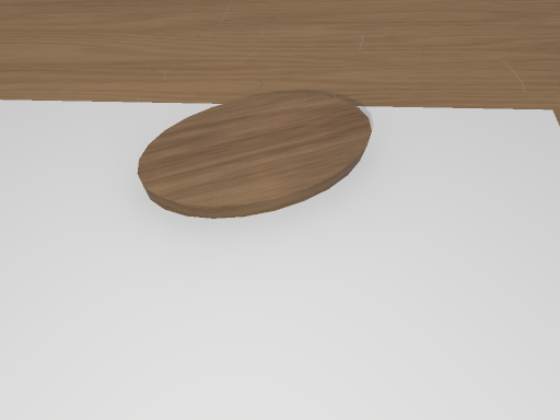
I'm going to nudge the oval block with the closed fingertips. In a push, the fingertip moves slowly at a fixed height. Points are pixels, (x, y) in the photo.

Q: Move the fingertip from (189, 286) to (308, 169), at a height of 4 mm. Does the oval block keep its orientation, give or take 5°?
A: No
